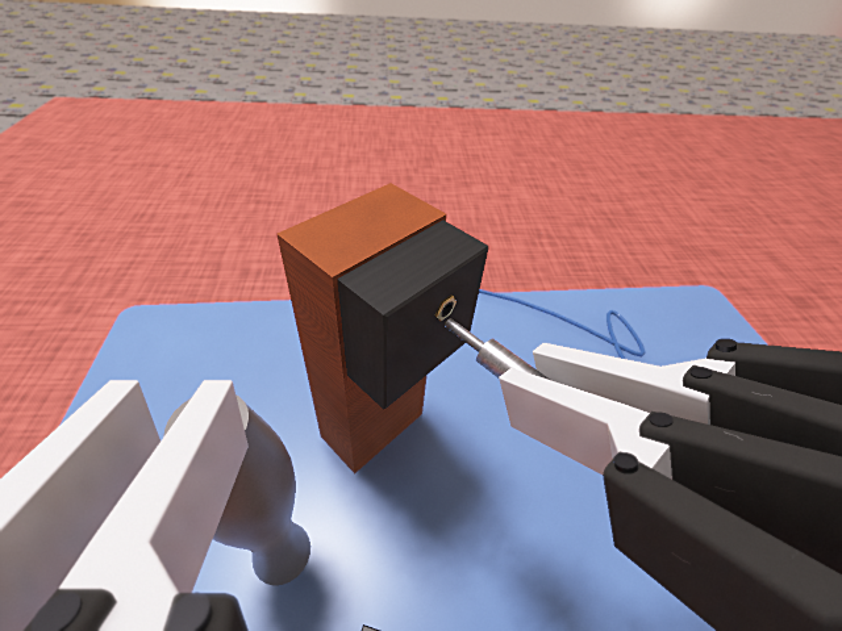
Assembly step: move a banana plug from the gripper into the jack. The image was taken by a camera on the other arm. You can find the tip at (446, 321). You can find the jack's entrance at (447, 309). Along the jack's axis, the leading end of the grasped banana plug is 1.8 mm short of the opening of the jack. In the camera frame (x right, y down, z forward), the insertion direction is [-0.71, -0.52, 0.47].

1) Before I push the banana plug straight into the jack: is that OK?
Not yet. Move the banana plug 3.9 mm toward the top of the picture and 2.2 mm nearer to the camera. Then guide it straight in.
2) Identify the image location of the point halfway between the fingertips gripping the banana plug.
(528, 384)
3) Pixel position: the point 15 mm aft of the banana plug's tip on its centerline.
(478, 345)
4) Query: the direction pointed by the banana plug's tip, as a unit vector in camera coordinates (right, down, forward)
[-0.71, -0.54, 0.46]
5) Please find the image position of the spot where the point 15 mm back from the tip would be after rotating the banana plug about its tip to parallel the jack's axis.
(478, 344)
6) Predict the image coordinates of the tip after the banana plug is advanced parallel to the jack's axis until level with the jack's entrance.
(443, 319)
